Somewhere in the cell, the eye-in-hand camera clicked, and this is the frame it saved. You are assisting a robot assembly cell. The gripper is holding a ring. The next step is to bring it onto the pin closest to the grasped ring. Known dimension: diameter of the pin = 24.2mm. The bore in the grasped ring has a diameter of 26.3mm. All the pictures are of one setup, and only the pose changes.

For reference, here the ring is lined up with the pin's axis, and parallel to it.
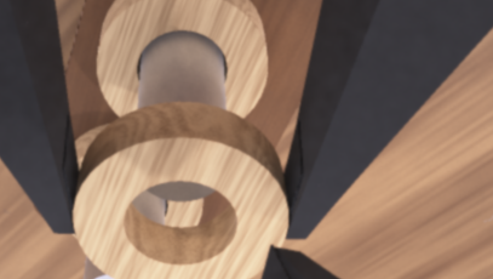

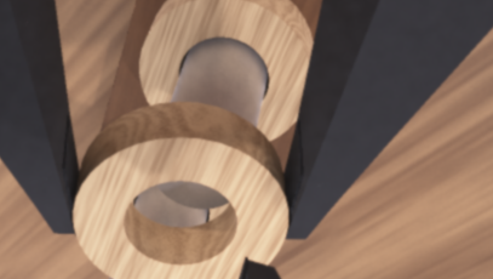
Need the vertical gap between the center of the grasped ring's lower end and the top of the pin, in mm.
6 mm

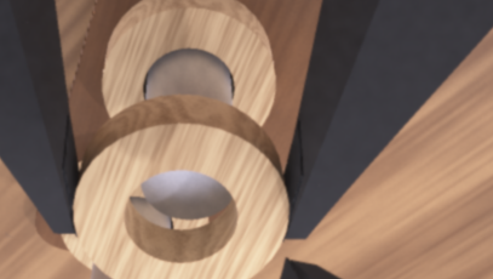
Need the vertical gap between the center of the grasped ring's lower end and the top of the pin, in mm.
2 mm
